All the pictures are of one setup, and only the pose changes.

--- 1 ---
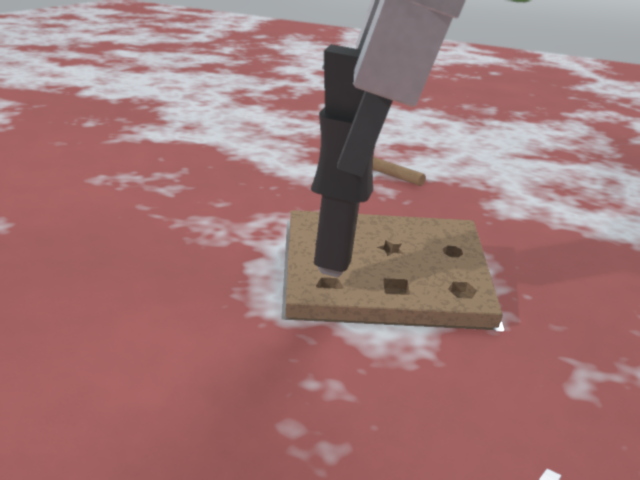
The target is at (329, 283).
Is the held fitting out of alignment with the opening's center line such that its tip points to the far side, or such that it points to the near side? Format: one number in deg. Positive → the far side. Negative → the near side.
-6

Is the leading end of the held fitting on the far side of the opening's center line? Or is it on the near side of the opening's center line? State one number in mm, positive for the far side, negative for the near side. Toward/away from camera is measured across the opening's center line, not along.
-4.3

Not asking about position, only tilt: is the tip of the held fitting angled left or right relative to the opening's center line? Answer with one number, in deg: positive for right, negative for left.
-2
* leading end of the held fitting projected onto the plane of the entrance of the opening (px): (329, 289)

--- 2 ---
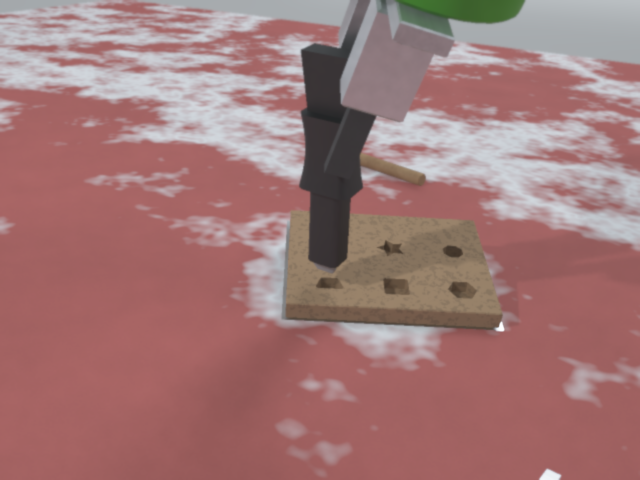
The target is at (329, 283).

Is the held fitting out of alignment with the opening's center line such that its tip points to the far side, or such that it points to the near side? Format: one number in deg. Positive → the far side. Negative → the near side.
-5

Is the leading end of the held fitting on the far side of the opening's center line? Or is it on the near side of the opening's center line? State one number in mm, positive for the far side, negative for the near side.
-0.1

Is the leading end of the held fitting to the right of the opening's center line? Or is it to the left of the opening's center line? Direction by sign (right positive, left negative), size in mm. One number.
-1.4

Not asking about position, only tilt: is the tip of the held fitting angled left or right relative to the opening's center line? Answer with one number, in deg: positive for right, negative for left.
2
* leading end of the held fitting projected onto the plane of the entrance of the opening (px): (326, 282)

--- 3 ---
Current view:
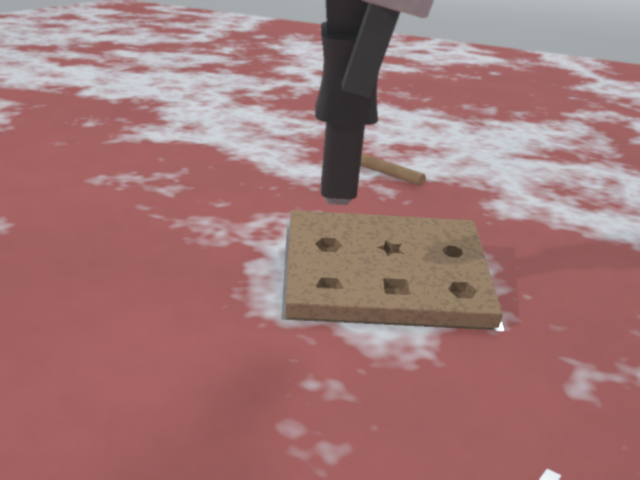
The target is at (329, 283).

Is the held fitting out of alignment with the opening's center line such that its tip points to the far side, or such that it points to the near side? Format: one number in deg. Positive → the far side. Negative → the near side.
0

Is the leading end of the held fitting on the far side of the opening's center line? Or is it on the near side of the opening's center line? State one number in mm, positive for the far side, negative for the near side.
0.0

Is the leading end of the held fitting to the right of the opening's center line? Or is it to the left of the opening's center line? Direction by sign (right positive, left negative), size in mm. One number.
0.0

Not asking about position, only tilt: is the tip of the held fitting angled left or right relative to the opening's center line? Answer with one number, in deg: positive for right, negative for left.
0
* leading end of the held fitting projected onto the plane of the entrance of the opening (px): (329, 283)

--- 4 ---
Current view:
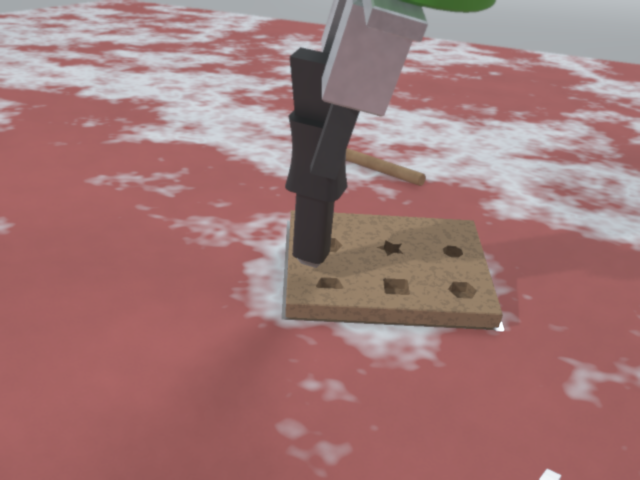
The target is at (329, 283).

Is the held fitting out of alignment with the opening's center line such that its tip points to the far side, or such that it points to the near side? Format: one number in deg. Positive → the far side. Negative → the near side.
0

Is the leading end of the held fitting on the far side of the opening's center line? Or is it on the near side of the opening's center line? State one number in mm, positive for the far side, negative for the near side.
5.7

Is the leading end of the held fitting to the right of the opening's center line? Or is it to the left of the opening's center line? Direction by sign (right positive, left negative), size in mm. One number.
-8.4

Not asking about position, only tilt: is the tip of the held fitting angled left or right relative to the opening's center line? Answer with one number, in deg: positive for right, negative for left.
0
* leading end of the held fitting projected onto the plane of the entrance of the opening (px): (309, 272)

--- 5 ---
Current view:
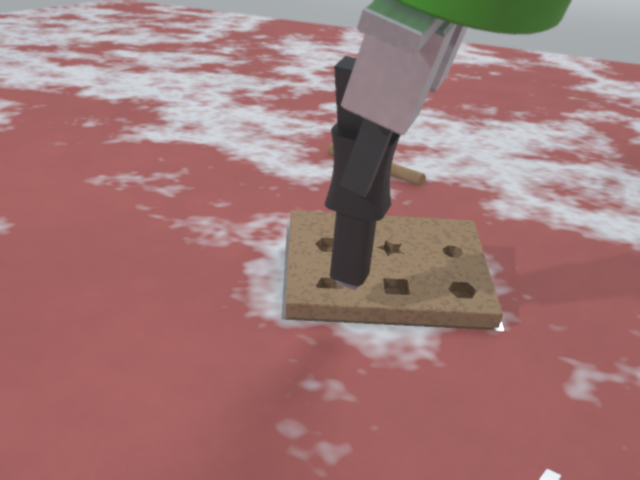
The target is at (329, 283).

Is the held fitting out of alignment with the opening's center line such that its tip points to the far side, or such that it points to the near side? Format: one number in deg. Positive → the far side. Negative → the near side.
0

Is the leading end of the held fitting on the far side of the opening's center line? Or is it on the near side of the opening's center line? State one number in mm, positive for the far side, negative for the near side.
-12.4

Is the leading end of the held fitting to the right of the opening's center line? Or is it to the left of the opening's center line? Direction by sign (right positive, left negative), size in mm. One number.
7.3

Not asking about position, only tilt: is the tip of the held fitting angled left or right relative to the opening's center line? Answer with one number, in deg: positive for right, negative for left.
0
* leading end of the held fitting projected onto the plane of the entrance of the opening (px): (346, 305)

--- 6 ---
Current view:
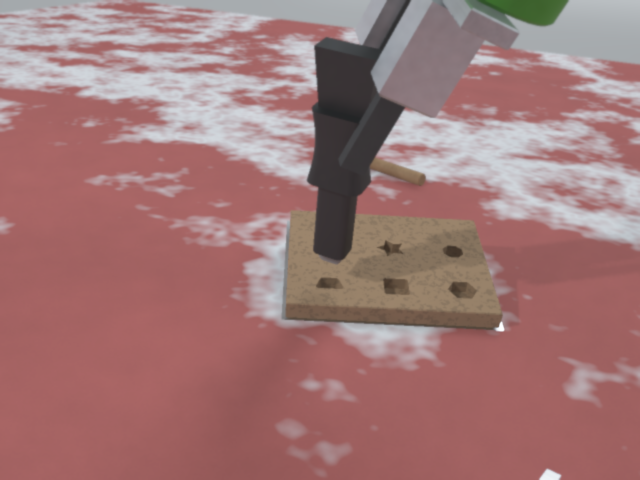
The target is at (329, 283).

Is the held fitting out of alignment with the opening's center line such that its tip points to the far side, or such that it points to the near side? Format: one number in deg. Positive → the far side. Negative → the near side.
0

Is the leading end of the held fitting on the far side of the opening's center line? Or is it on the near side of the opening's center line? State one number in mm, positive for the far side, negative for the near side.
1.7

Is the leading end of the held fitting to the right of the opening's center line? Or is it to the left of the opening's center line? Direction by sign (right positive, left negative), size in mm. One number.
-0.2

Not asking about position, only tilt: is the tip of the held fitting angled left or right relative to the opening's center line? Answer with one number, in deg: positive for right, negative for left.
0
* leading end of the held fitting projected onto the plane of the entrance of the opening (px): (329, 280)

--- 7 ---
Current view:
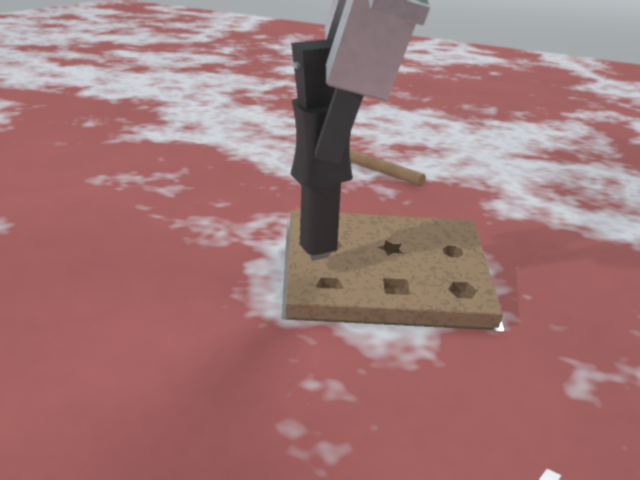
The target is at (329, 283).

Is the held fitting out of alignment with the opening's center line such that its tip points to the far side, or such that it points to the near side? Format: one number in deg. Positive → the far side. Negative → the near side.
-5

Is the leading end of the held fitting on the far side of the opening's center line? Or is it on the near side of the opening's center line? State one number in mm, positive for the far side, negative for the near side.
7.7

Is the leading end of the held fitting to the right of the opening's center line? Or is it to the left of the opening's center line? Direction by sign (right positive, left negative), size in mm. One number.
-5.6

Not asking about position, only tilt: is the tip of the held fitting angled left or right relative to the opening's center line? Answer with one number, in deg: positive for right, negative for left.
2
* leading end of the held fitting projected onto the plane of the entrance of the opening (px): (316, 270)

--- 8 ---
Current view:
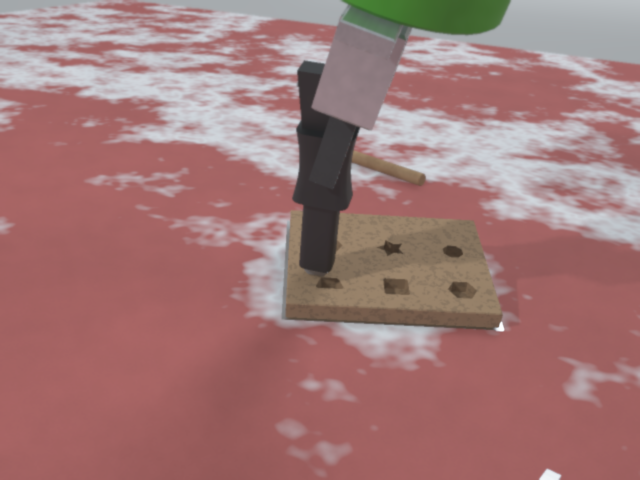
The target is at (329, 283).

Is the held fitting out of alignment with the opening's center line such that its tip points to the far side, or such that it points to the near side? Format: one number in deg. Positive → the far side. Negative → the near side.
0

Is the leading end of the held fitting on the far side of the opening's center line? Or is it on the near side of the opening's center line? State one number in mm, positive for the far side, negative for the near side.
5.0

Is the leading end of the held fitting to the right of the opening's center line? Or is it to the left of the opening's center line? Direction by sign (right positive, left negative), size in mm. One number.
-5.7

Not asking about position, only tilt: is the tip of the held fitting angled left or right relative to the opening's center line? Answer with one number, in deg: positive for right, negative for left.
0
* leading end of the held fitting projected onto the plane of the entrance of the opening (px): (316, 274)
